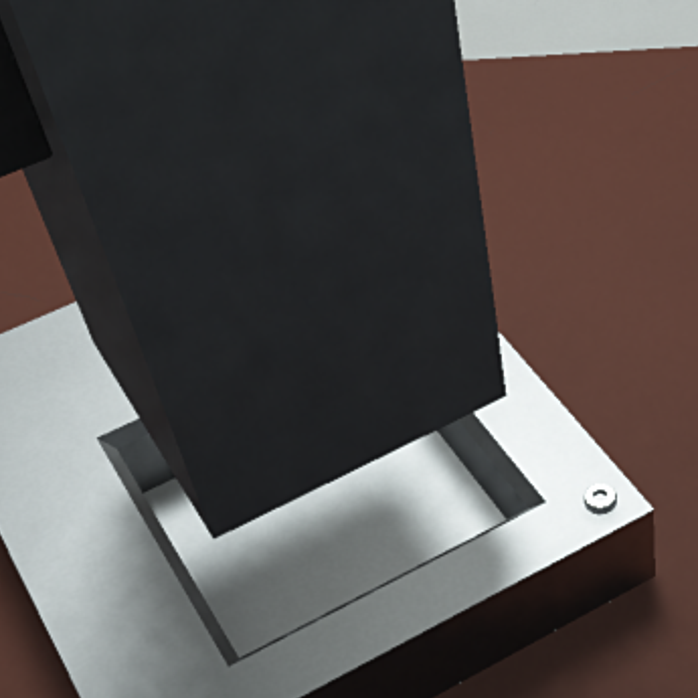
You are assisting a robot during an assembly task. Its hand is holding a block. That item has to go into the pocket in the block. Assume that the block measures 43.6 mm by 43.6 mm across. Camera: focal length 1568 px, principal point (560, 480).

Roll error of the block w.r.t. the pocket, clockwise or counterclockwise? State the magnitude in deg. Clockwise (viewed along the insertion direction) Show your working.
Across its lower end, its midline runs from (158, 436) to (425, 312)
Matched to the pocket, that would run from (158, 436) to (425, 312)
So it's rolled about 0°
Final answer: 0°
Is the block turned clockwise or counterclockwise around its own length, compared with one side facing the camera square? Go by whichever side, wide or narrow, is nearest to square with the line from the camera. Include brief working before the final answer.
Across its lower end, its midline runs from (158, 436) to (425, 312)
Square to the camera, that would run from (148, 411) to (438, 335)
So it's rolled about 15° counterclockwise
Final answer: counterclockwise
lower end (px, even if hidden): (295, 373)
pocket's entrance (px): (314, 469)
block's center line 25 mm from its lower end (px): (257, 237)
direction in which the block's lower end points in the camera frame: [0.06, 0.64, 0.76]
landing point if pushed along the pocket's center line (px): (320, 462)
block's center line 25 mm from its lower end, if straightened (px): (257, 237)
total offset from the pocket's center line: 1.4 mm
